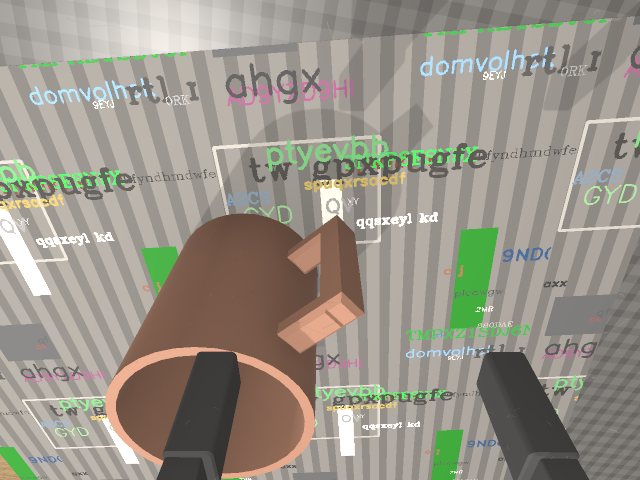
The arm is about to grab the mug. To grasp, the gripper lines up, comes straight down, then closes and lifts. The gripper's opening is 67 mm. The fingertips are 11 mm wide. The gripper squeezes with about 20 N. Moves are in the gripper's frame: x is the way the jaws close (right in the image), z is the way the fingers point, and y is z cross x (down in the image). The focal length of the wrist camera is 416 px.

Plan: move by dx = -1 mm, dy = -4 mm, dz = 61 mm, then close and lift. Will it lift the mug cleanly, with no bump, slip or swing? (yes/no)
no

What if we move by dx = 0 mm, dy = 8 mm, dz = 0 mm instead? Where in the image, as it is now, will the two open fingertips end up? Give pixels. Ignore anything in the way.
(242, 388) and (473, 388)

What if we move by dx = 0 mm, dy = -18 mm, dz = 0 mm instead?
(231, 320) and (493, 320)

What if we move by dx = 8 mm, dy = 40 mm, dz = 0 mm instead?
(275, 453) and (479, 453)
